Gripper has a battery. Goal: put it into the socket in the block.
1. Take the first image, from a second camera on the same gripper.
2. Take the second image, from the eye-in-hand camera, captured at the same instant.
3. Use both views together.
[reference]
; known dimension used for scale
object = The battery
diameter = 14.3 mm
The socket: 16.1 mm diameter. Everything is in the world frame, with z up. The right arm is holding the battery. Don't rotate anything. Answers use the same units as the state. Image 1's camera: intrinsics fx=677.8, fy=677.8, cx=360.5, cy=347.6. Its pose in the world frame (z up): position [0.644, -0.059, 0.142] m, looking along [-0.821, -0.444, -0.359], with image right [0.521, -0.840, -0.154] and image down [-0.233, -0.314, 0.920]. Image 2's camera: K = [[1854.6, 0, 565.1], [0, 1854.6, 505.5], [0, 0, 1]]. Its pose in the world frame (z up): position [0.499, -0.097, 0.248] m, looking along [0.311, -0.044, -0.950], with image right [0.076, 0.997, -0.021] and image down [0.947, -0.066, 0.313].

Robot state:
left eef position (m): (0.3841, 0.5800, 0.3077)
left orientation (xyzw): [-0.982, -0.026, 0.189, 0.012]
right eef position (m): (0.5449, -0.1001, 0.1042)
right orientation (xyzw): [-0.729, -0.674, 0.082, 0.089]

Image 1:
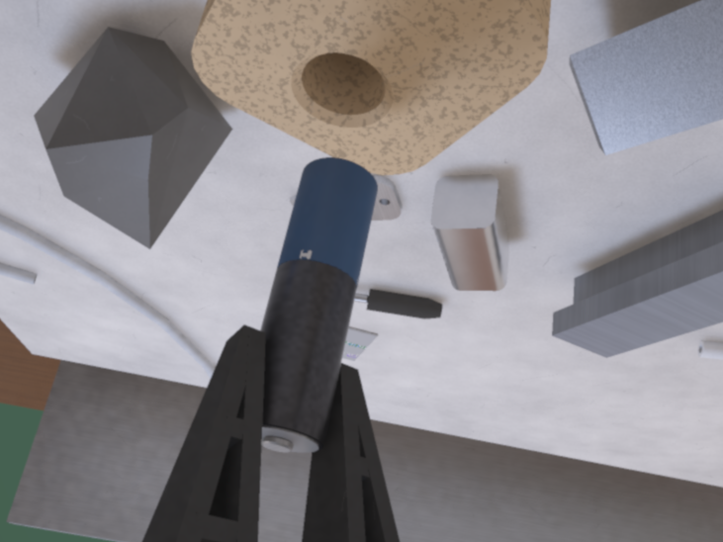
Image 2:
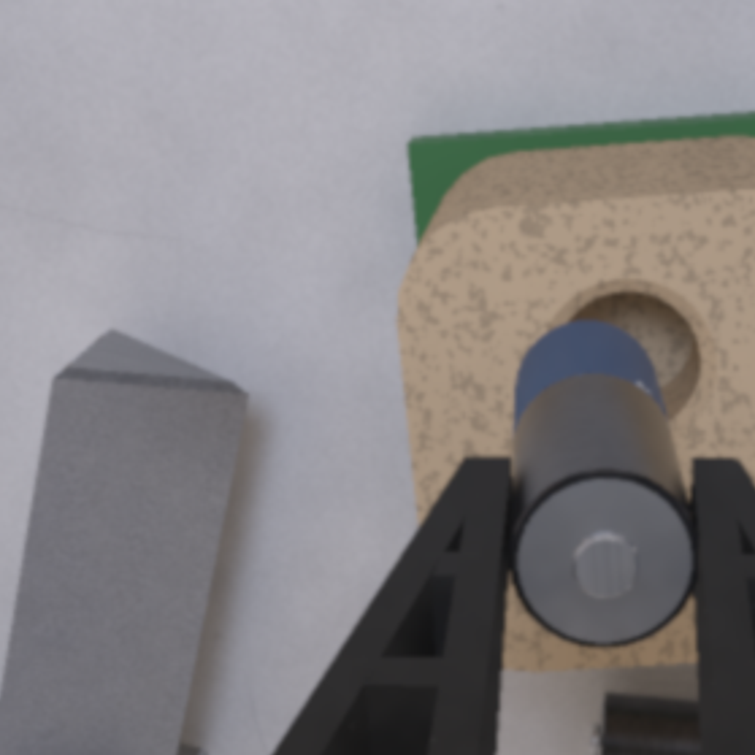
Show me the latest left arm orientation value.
[-0.982, -0.026, 0.189, 0.012]

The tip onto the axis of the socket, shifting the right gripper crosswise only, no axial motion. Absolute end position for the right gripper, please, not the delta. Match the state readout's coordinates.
(0.5471, -0.0959, 0.1042)

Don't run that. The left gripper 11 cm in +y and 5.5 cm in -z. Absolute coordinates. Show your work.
Now at (0.3841, 0.5800, 0.3077)
Move by (0.0000, 0.1100, -0.0550)
x: 0.3841 + 0.0000 = 0.3841
y: 0.5800 + 0.1100 = 0.6900
z: 0.3077 - 0.0550 = 0.2527
=> (0.3841, 0.6900, 0.2527)
